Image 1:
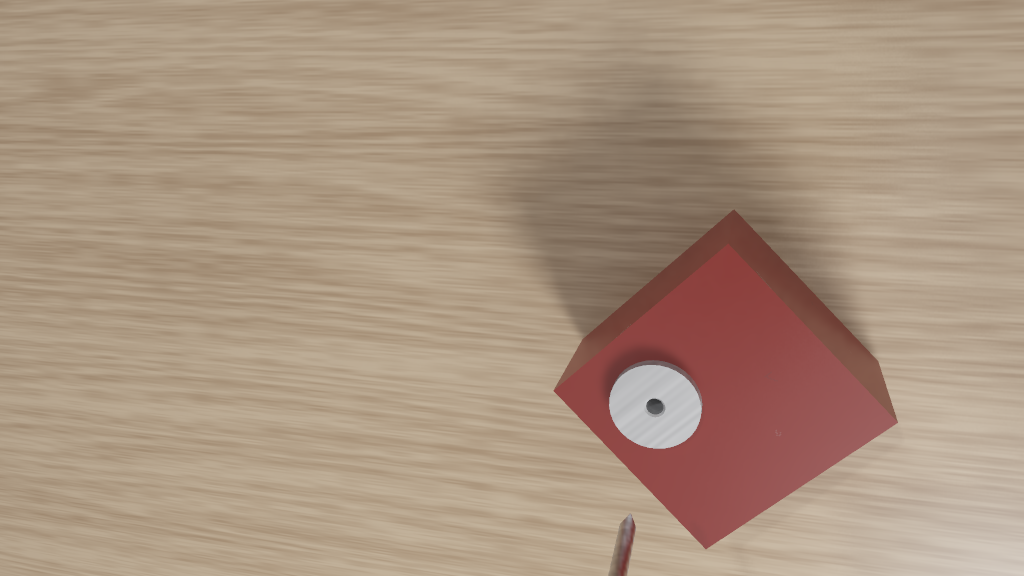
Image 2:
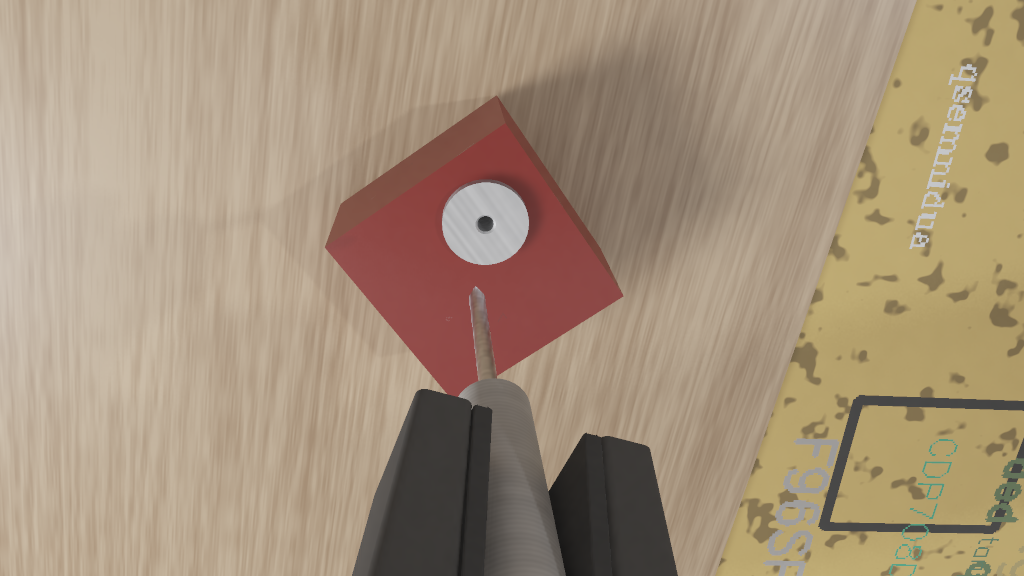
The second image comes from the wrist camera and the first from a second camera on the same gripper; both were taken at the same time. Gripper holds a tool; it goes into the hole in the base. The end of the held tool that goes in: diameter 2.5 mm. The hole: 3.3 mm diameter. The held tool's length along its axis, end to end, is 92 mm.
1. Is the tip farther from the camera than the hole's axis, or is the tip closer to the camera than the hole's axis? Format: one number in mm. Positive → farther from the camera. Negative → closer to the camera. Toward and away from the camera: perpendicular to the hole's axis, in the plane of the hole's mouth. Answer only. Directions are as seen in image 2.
-0.6

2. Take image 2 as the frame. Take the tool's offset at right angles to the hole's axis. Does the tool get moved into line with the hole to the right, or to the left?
right

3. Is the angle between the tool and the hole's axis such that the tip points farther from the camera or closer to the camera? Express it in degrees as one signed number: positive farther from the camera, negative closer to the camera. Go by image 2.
-3

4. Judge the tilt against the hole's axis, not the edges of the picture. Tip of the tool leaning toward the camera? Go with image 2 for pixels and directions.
Yes

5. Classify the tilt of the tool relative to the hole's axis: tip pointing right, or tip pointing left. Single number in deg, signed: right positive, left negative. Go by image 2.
-1

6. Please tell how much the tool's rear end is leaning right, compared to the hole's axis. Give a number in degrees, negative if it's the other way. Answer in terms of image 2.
1
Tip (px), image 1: [630, 514]
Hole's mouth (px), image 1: [654, 407]
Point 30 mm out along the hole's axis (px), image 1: [631, 489]
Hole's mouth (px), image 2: [485, 224]
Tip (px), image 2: [475, 287]
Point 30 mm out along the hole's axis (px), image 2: [493, 283]
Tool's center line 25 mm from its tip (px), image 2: [486, 367]
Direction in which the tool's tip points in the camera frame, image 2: [-0.10, -0.43, 0.90]
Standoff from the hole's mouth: 32.1 mm
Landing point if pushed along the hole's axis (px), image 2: [469, 223]
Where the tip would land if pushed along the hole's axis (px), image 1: [655, 422]

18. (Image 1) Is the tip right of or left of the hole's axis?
Right
